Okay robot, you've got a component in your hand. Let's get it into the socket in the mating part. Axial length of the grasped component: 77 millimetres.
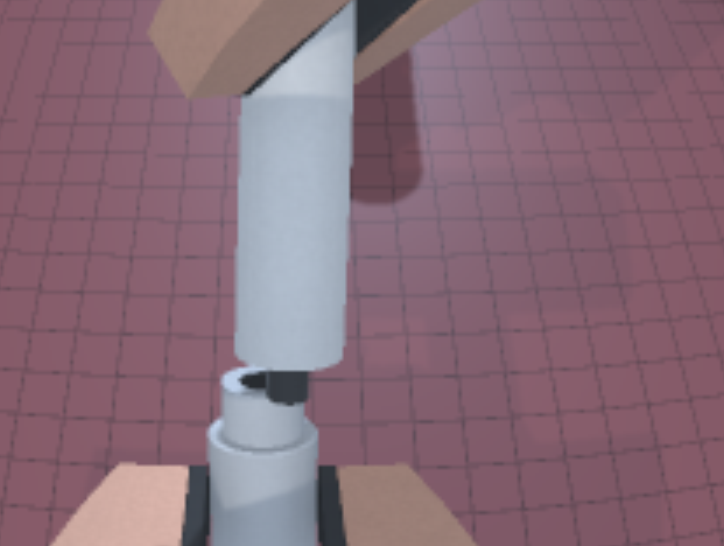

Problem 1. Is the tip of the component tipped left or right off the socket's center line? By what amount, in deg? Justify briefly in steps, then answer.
Tip at (287, 397)
30 mm back along its center line: (297, 90)
If it were straight, that would be at (289, 90)
The difference has a component of 7.5 px right
At about 10.91 px/mm, that's 7.5 / 10.91 = 0.7 mm
Its back end leans asin(0.7 / 30) = 1° that way, so its tip points left
Answer: 1 deg left
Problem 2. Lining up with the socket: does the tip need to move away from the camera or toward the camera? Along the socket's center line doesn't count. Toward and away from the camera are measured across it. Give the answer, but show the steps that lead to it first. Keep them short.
Tip at (287, 397), socket at (262, 380)
Gap along the axis ≈ 0.2 mm
Pushed straight in, it lands at (287, 399)
Its miss has a component of 18.8 px toward the camera
Scale that way ≈ 3.91 px/mm
Offset = 18.8 / 3.91 = 4.8 mm
Answer: away
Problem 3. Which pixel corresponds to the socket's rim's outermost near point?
(262, 389)
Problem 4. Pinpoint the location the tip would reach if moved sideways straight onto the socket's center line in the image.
(262, 378)
